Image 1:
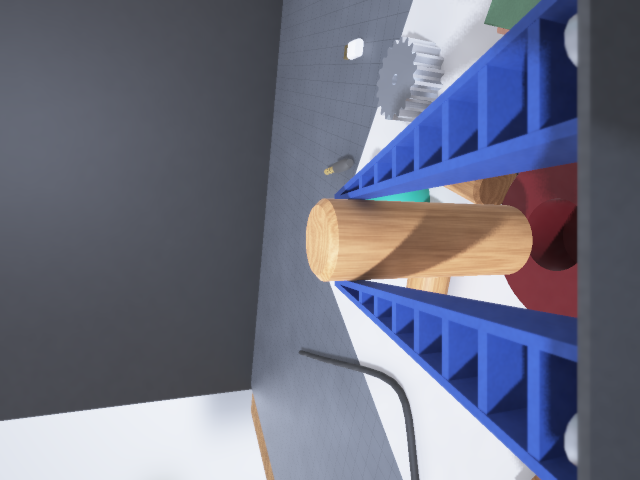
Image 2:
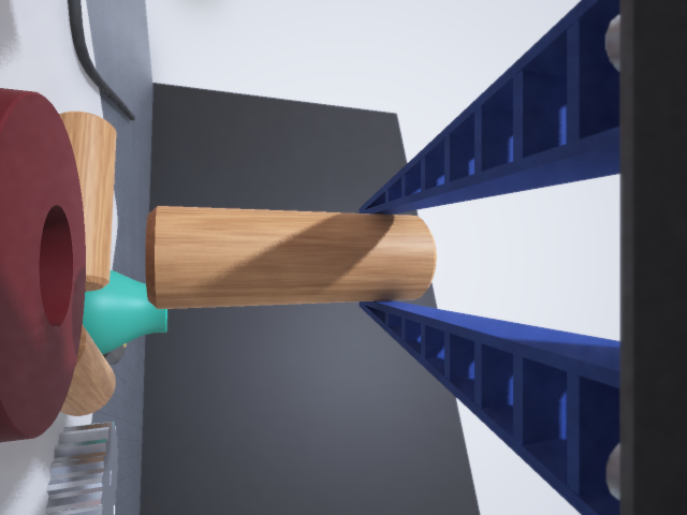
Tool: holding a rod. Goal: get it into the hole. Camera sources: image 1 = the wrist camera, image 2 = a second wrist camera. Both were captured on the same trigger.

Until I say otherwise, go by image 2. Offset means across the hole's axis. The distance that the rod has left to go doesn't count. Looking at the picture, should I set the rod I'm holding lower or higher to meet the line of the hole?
lower
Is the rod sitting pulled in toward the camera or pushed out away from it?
Pushed out away from the camera, 4.1 mm.
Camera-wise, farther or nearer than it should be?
Farther
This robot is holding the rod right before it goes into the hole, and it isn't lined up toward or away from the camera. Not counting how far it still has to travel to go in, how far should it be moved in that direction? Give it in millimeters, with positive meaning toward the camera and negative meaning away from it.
+4.1 mm
